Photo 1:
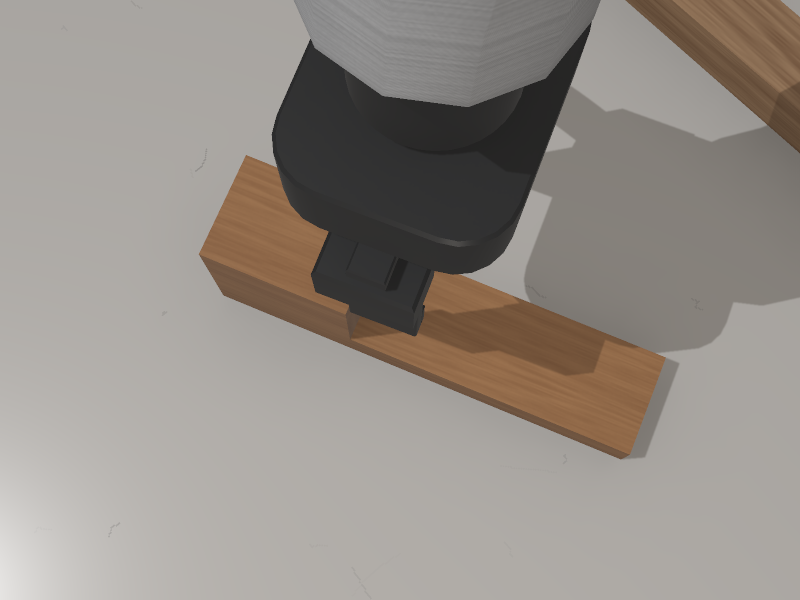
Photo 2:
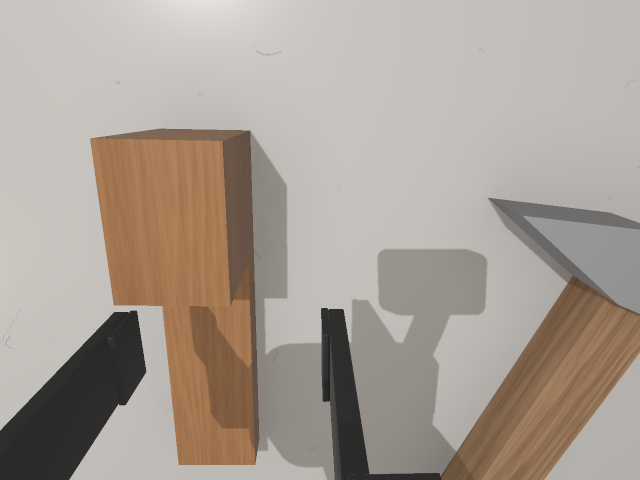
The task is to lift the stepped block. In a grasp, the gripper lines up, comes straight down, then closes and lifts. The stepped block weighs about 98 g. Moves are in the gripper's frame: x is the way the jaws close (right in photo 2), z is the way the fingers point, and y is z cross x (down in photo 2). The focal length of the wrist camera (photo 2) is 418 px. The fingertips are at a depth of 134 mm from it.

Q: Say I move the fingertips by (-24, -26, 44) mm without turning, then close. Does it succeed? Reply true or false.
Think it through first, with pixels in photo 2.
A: Open fingertips: (116, 225) and (259, 224)
Their height above the table: 12 mm
Way in: clear.
The fingers overlap it by 43 mm from their tips.
Width at the pads: 35 mm
Once gripped, the pads press on it head-on.
Weight: about 98 g
Center of mass: (201, 273), 18 mm horizontally from the middle of where it's gripped
The pads can hold that.
Answer: true

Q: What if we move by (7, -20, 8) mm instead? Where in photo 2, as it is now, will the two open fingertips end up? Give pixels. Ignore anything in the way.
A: (166, 271) and (343, 269)

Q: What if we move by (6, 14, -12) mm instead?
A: (154, 404) and (343, 401)

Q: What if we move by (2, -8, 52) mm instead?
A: (192, 260) and (324, 258)

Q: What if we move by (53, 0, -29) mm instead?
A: (308, 399) and (530, 395)
